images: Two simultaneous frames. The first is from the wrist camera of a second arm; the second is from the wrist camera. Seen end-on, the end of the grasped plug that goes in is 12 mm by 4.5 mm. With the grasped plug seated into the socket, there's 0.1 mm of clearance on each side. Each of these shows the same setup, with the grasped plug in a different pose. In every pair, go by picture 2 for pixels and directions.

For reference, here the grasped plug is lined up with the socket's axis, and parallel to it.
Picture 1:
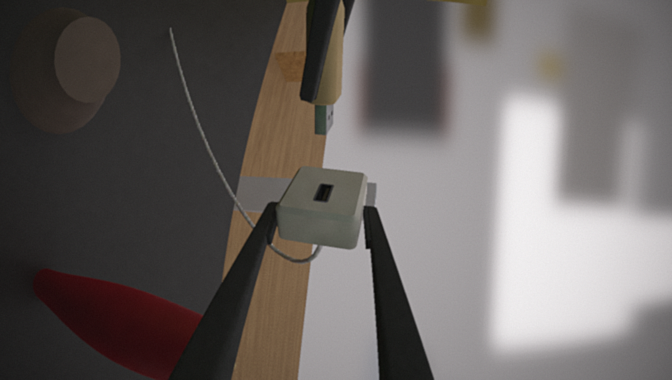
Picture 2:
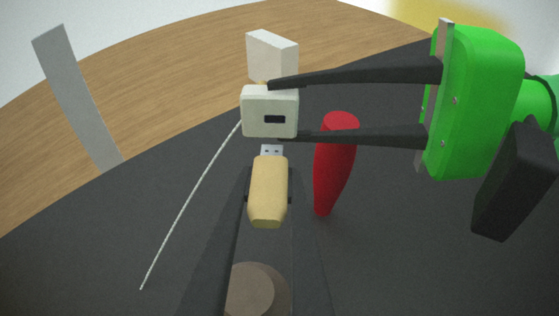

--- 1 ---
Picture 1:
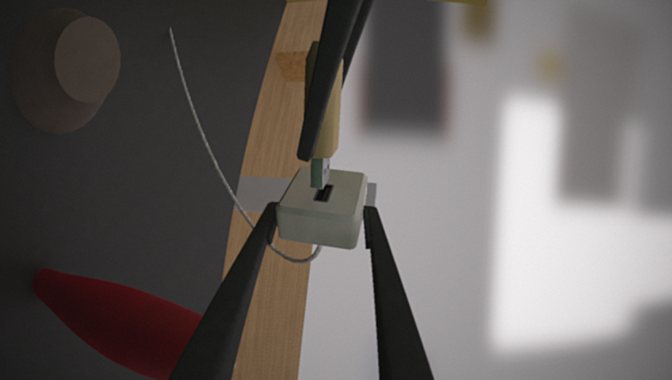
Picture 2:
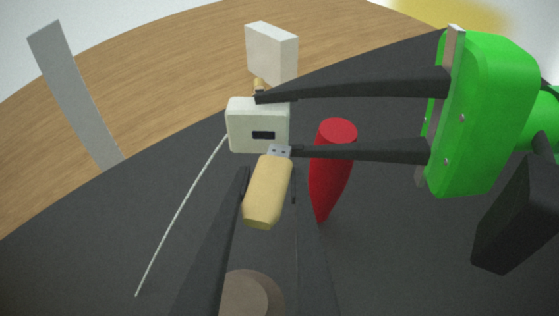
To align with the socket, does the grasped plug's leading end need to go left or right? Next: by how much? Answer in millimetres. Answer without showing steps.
left, 10.5 mm
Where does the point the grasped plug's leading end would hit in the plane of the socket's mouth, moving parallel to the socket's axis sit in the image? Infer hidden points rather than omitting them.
(281, 134)

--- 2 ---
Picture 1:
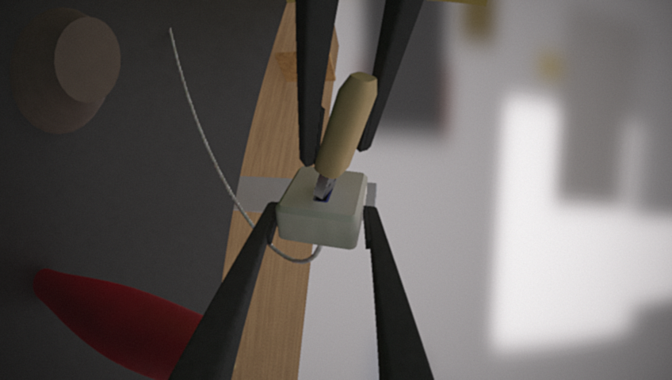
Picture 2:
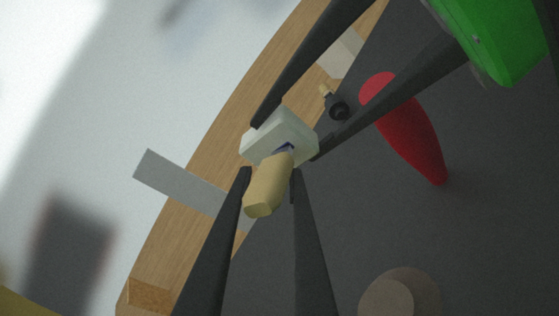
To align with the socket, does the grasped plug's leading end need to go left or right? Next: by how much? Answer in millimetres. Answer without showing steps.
right, 0.1 mm
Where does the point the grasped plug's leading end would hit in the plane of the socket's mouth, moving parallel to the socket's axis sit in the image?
(282, 150)

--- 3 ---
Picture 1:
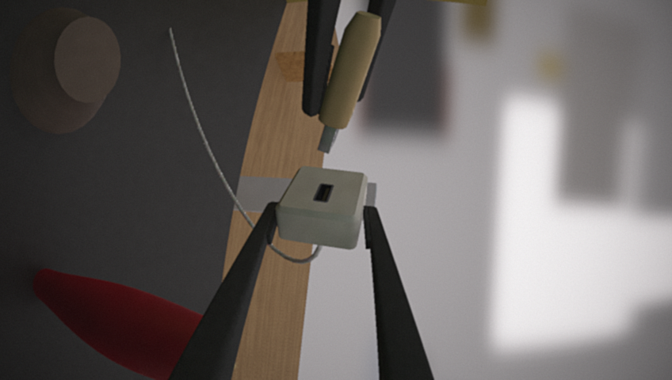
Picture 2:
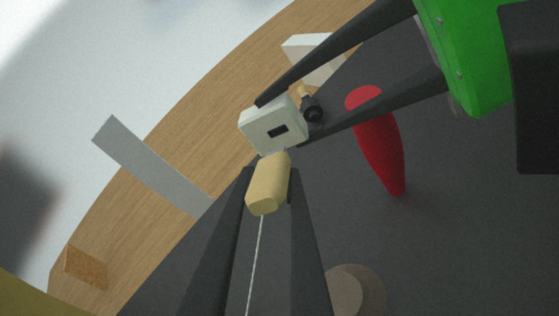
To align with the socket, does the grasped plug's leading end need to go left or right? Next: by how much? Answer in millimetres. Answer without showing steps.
left, 0.3 mm
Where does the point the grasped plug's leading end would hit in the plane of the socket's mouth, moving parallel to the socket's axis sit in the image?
(278, 129)

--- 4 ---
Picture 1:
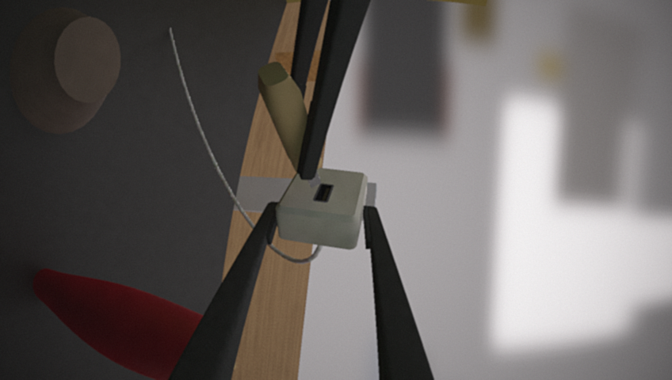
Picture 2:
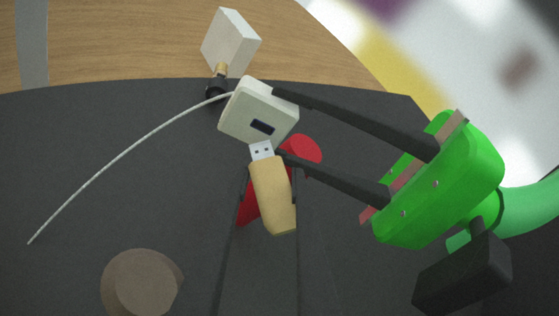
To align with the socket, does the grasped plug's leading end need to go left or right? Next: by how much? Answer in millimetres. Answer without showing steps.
right, 0.4 mm
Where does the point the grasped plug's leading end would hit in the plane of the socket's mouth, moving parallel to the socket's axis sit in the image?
(260, 134)

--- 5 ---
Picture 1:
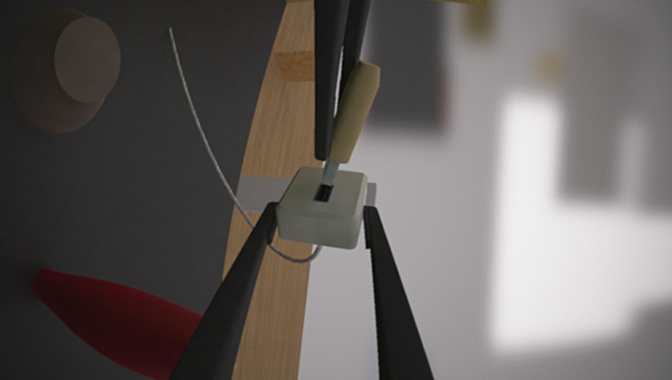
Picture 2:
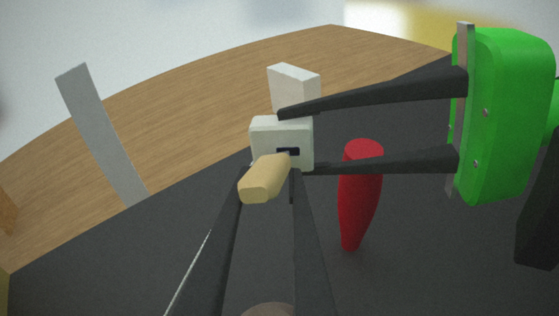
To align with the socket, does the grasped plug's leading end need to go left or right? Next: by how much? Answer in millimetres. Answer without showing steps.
right, 4.5 mm
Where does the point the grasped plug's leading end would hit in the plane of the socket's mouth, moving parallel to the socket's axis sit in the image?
(280, 151)
